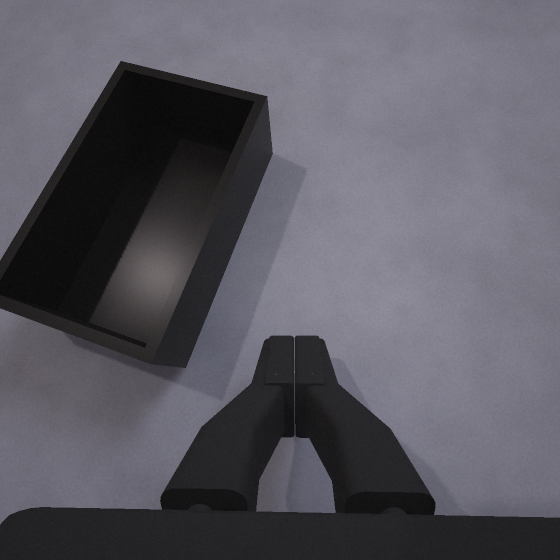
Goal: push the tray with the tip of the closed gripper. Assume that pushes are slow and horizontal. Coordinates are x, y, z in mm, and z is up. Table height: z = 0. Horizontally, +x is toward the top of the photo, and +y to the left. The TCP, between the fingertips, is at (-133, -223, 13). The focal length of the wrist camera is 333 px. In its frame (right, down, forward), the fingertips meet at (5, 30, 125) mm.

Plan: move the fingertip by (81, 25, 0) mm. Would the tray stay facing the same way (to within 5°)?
No
